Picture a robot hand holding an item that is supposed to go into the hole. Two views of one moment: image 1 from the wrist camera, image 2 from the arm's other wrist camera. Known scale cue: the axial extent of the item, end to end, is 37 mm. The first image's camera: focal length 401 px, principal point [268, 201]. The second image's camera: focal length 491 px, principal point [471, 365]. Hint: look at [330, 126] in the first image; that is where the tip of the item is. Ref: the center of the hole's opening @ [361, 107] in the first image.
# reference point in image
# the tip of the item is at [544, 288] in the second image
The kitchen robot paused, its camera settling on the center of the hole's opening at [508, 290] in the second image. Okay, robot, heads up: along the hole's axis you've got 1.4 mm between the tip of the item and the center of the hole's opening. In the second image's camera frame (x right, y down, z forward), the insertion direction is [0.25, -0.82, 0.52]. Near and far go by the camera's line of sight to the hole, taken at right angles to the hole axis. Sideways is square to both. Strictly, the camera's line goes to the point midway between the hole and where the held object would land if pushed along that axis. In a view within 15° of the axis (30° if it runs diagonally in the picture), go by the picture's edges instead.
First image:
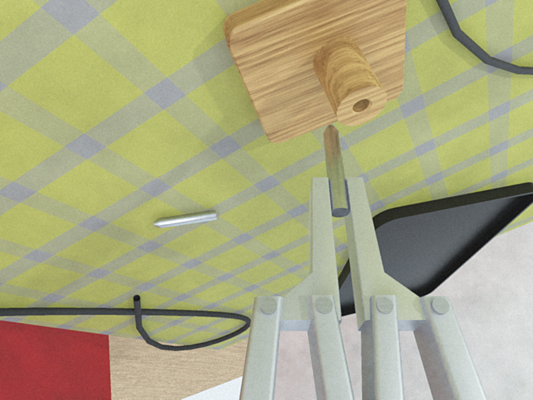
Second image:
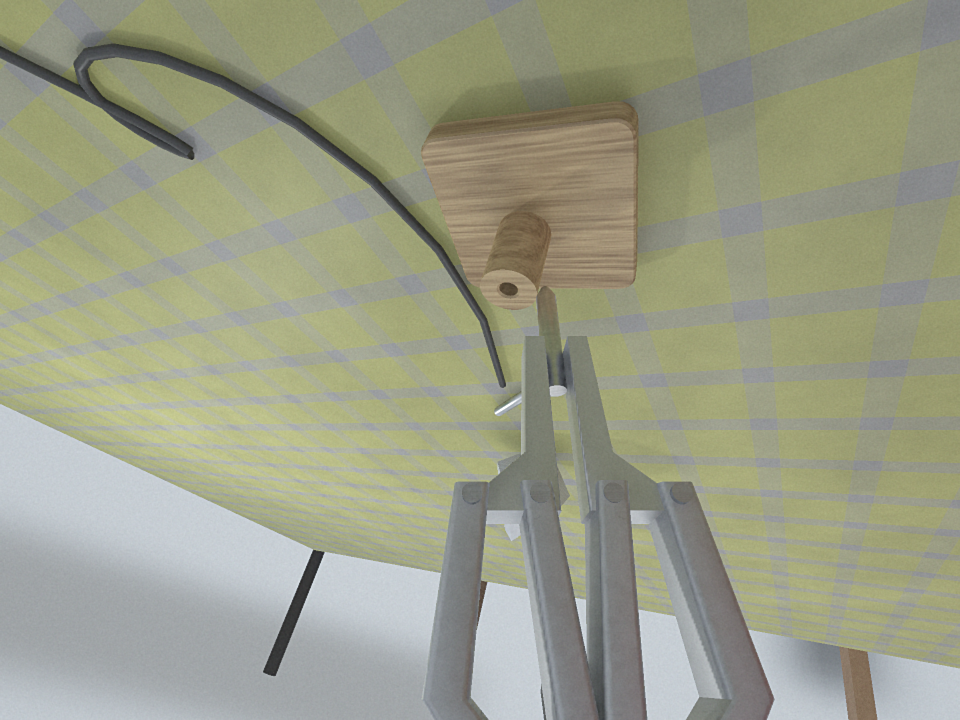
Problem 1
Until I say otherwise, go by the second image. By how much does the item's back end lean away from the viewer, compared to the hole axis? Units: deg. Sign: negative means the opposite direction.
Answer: -1
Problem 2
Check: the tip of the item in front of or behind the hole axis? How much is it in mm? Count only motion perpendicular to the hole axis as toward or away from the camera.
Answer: in front, 6.8 mm
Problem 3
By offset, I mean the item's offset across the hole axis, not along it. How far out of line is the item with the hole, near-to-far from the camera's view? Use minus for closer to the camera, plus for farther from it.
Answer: -6.8 mm
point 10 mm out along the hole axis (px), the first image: [372, 126]
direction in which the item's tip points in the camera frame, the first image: [0.00, -0.84, 0.54]
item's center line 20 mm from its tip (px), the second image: [550, 339]
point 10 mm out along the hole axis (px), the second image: [501, 313]
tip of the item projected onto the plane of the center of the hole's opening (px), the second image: [545, 285]
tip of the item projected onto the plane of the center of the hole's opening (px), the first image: [329, 124]
